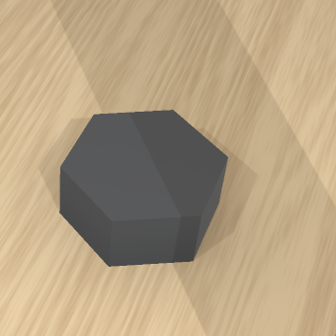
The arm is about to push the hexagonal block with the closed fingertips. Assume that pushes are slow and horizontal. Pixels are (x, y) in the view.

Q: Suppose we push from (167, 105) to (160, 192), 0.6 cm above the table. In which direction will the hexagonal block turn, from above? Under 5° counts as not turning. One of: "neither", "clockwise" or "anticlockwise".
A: clockwise
